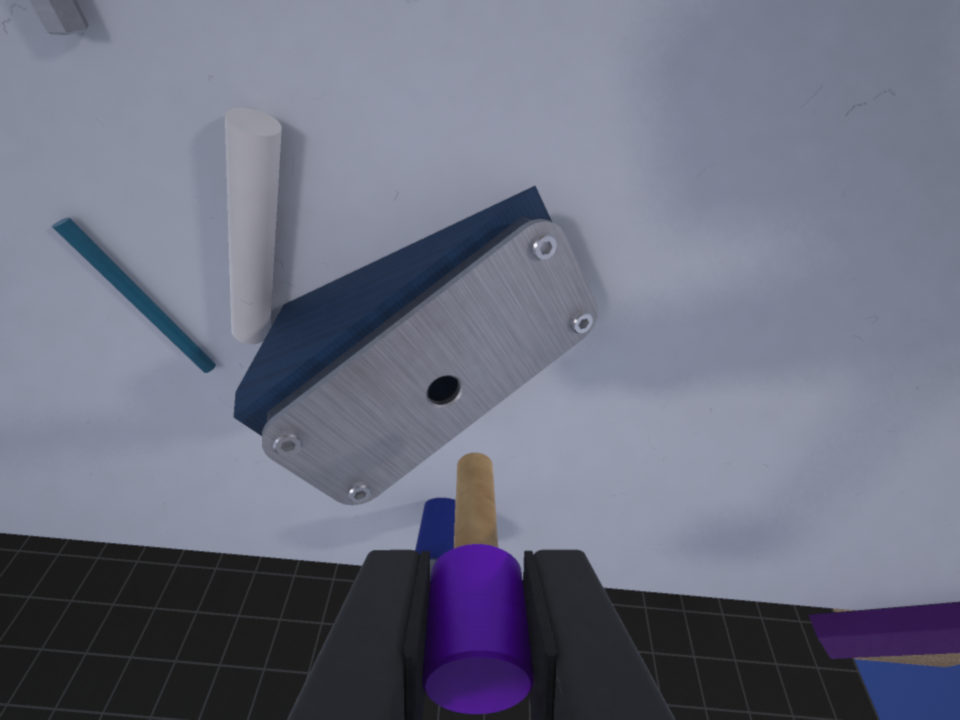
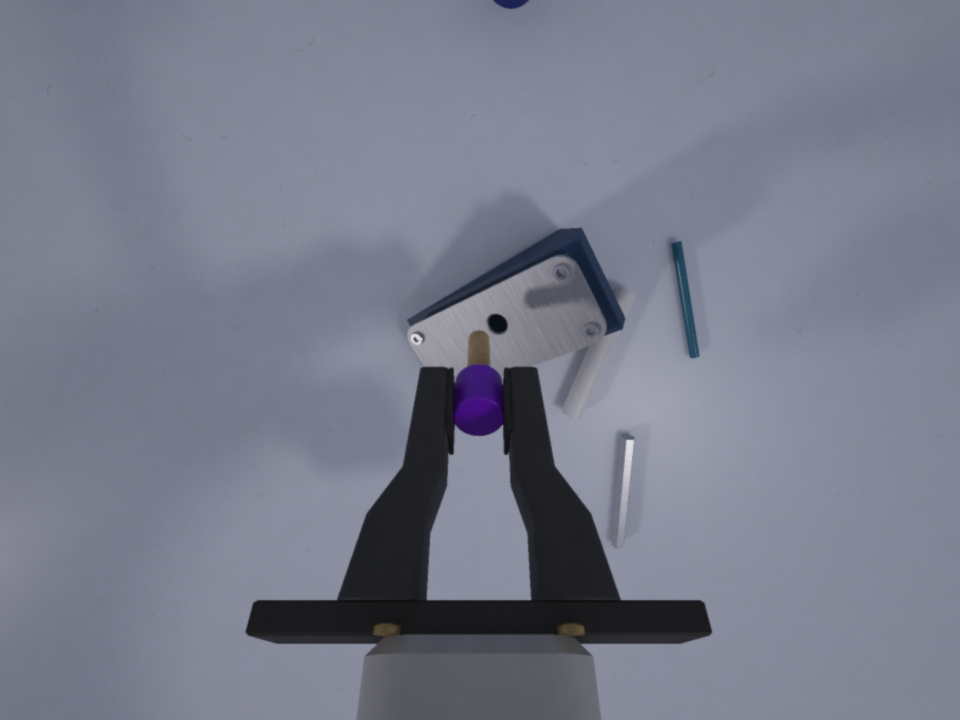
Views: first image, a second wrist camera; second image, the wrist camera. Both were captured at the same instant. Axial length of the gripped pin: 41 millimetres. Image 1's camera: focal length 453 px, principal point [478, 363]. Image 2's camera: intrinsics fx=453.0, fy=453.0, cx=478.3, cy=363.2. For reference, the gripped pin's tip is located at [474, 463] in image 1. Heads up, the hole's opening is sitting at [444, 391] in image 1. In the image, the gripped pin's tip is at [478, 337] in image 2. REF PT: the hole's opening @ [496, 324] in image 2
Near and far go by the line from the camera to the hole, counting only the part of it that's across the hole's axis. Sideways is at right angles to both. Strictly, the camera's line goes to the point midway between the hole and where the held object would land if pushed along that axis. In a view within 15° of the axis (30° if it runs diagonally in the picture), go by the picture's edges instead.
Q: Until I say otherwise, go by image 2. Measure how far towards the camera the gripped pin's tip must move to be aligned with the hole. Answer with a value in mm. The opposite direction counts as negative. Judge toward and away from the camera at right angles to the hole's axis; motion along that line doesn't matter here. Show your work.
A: Image 2: tip at [478, 337], hole at [496, 324]
Image 1: tip at [474, 463], hole at [444, 391]
Let g be the gap along the axis, d the offset away from image 2's camera, and s the offset to the right in image 2
s ≈ -2.0 mm
In image 2 it looks 7.4 mm out along the axis: 0.53 g + 0.85 d + 0.01 s = 7.4
In image 1 it looks 15.4 mm out along the axis: 0.63 g - 0.43 d - 0.65 s = 15.4
Solving: g = 19.9 mm, d = -3.7 mm
So: -3.7
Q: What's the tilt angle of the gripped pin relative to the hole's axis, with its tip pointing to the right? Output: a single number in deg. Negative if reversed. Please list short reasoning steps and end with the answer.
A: Tip at [478, 337]
30 mm back along its center line: [478, 393]
If it were straight, that would be at [440, 384]
The difference has a component of 35.5 px to the right
At about 3.53 px/mm, that's 35.5 / 3.53 = 10.1 mm
Its back end leans asin(10.1 / 30) = 20° that way, so its tip points to the left
So: -20
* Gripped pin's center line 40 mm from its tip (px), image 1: [478, 682]
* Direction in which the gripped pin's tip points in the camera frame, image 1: [-0.02, -0.48, 0.88]
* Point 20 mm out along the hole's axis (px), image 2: [477, 348]
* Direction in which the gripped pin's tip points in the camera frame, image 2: [0.00, -0.57, 0.82]
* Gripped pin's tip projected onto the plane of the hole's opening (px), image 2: [498, 314]
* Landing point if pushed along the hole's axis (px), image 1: [443, 406]
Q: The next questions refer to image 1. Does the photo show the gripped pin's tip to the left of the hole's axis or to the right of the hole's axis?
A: Left
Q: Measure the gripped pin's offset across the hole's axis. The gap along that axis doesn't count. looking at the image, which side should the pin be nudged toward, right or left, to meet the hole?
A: right
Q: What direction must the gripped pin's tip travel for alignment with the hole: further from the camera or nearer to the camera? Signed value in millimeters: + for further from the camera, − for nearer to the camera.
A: -3.7
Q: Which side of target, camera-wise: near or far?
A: Far.
